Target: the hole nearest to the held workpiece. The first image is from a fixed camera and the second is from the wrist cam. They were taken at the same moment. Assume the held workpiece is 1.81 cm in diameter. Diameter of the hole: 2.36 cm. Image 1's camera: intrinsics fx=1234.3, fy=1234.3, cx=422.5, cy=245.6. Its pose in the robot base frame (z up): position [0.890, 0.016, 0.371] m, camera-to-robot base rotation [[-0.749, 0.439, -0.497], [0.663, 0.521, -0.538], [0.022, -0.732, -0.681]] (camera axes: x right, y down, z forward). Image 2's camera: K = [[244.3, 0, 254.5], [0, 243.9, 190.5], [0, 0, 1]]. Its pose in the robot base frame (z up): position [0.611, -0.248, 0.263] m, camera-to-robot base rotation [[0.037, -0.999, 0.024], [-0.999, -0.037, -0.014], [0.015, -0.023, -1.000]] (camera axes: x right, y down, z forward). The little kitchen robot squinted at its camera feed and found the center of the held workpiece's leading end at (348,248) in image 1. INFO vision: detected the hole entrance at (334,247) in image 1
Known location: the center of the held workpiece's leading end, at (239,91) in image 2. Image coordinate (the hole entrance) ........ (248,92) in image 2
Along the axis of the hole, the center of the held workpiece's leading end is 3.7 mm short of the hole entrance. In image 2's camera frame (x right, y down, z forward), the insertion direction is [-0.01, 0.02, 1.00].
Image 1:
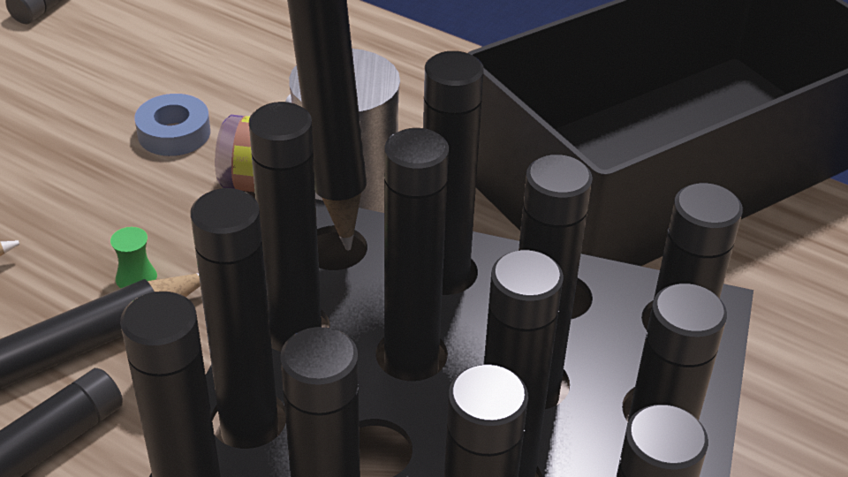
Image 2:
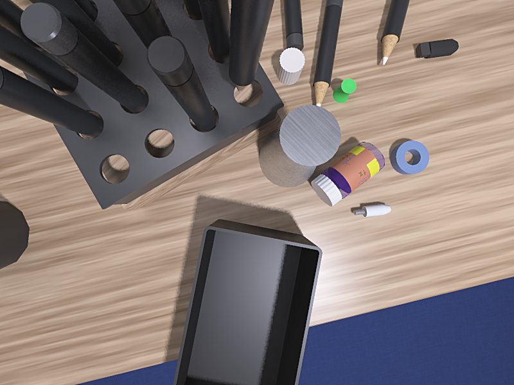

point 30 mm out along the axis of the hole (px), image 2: (247,73)
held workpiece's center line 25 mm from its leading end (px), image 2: (241,75)
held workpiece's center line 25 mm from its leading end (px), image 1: (341,191)
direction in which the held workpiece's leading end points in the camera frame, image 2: [-0.12, 0.03, 0.99]
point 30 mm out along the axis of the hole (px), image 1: (332,183)
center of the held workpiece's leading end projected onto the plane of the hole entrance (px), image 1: (348,256)
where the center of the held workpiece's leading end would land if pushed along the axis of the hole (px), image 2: (239,93)
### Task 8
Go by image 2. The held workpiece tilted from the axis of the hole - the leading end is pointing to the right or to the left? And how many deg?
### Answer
left, 6°
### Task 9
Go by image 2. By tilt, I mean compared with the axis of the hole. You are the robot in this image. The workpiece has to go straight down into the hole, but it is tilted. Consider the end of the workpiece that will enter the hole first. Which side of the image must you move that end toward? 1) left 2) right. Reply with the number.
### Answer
2
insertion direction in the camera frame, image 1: [-0.02, 0.73, 0.68]
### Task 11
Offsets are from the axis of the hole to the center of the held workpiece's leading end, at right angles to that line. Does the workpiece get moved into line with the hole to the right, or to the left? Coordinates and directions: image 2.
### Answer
right
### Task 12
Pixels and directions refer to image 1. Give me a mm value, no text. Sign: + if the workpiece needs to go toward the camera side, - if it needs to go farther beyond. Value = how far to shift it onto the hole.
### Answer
-4.9
